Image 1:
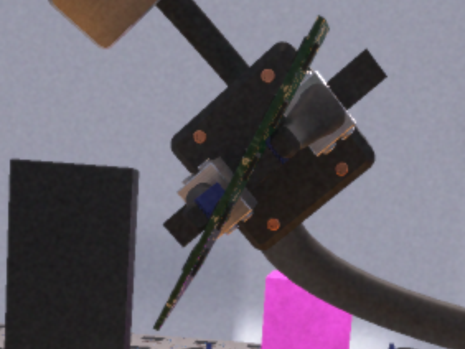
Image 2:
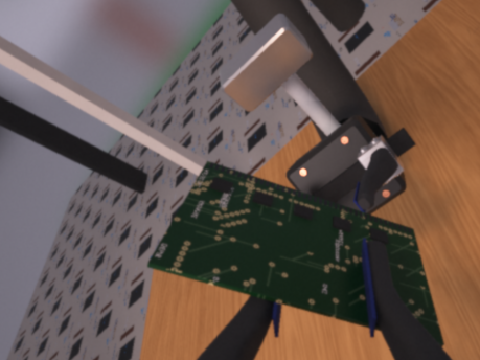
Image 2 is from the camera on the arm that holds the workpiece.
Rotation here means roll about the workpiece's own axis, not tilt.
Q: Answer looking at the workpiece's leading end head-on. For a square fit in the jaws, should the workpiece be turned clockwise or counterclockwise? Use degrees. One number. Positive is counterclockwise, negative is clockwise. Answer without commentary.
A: -21
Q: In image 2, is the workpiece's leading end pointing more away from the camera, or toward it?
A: away
